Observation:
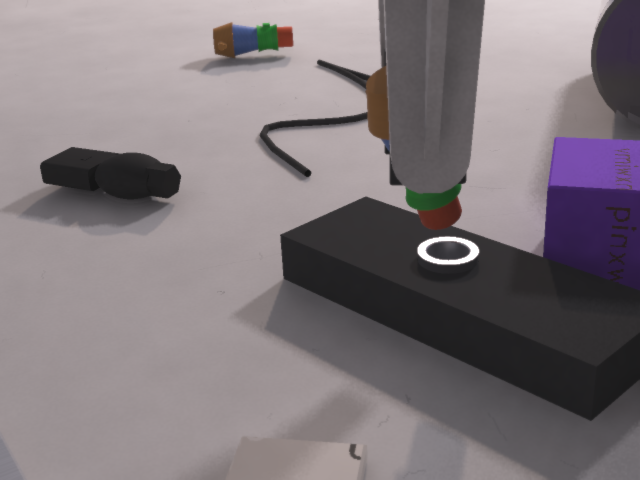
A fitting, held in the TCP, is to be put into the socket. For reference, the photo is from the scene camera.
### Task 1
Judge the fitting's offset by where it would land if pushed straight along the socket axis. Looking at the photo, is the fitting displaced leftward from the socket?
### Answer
Yes
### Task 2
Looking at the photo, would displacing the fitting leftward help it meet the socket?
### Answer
No
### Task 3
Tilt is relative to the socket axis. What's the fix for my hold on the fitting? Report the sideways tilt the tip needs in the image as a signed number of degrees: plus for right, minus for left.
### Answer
-15.2°
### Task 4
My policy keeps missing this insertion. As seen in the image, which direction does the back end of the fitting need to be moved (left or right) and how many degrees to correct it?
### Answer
Right, 15.2 degrees
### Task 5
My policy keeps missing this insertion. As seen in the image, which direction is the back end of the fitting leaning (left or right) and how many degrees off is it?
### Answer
Left, 15.2 degrees
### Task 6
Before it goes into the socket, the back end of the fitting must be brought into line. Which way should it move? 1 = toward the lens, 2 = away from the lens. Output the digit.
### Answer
2
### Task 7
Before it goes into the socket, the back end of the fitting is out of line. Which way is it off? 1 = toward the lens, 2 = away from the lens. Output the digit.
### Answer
1
